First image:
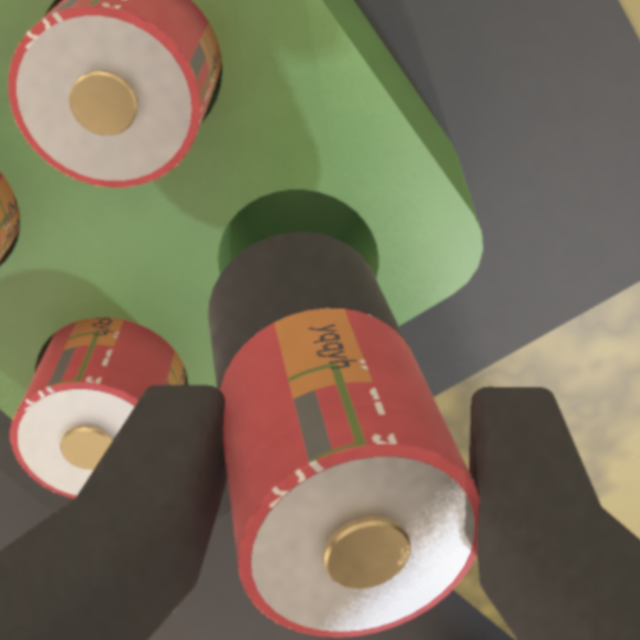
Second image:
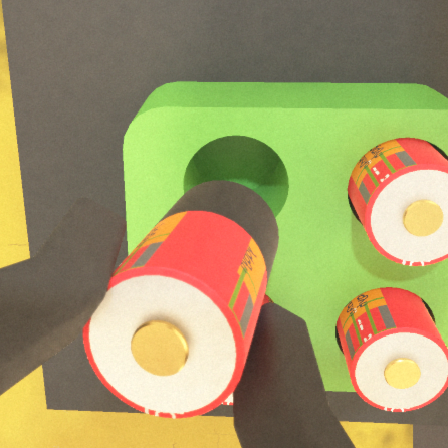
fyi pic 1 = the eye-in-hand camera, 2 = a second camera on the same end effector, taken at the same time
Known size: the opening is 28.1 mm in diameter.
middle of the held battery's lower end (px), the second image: (223, 233)
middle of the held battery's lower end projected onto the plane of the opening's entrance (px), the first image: (300, 240)
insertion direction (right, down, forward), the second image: [0.06, -0.34, 0.94]
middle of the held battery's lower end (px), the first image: (295, 309)
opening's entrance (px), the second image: (235, 186)
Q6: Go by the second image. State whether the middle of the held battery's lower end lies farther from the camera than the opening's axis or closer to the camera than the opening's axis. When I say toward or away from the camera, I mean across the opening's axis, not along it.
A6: farther
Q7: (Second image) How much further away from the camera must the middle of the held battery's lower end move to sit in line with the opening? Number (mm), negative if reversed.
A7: -3.4
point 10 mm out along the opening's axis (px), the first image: (296, 292)
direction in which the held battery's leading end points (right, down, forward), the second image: [0.23, -0.25, 0.94]
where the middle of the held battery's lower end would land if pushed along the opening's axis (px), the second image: (225, 197)
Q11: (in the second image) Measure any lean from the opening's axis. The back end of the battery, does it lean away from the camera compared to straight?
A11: No
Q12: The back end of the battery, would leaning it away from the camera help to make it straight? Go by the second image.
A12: Yes
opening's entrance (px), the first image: (298, 262)
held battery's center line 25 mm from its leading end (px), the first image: (323, 406)
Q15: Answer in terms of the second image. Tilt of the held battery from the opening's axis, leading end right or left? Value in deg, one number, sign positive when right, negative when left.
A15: 10
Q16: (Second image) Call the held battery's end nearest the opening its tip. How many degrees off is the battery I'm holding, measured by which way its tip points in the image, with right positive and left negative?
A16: 10°
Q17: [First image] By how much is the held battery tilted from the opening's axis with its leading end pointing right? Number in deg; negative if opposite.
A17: -10
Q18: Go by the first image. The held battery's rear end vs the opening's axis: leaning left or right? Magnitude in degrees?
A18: 10 degrees right
